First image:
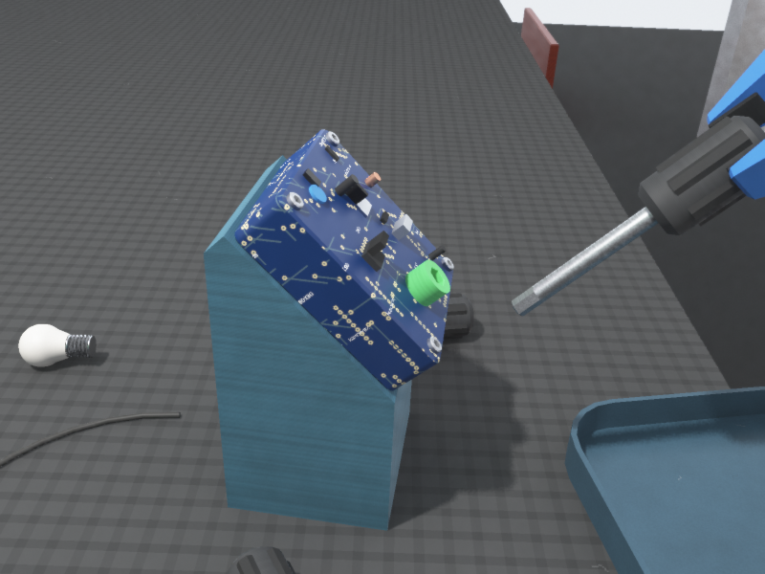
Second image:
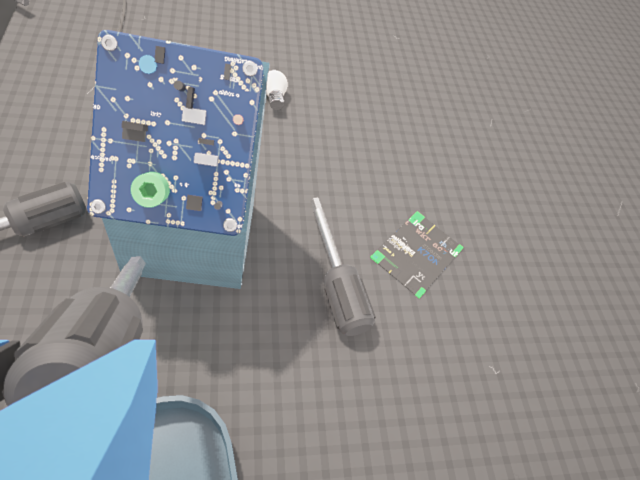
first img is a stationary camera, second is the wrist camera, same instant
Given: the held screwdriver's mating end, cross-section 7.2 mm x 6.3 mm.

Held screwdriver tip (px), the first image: [516, 309]
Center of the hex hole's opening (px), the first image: [437, 276]
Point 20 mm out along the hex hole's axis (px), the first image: [480, 247]
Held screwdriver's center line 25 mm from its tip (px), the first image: [571, 270]
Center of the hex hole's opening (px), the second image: [148, 190]
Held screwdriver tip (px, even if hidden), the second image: [137, 263]
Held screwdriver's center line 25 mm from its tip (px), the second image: [125, 282]
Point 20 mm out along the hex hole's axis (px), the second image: [135, 196]
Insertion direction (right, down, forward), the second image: [-0.09, -0.22, 0.97]
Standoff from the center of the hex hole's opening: 13.8 mm
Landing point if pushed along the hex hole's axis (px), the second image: [145, 255]
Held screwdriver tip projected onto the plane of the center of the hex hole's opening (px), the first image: [487, 327]

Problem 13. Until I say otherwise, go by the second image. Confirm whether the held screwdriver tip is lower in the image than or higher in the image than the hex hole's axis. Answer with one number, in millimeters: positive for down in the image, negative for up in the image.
29.3

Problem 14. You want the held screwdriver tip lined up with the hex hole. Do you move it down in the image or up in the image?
Up

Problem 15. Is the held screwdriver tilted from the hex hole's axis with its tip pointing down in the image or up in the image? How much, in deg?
Up, 1.1 deg

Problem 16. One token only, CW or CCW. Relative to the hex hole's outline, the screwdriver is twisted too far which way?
CCW

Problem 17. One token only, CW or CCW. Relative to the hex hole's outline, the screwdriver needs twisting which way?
CW

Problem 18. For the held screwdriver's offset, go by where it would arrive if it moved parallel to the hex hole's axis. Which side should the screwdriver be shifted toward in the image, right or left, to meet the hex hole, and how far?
Right, 3.4 mm

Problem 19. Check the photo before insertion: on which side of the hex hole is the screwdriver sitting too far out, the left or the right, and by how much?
The left, 3.4 mm

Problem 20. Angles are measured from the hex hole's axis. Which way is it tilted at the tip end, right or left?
left

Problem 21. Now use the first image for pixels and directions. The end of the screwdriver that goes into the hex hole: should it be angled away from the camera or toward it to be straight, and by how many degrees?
Away from the camera, 5.7°

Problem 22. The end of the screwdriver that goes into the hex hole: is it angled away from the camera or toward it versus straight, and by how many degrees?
Toward the camera, 5.7°
